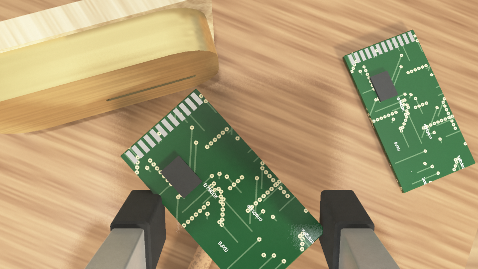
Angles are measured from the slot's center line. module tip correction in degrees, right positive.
26
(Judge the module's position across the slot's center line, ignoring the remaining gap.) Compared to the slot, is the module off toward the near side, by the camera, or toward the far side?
Toward the near side, 11.8 mm.
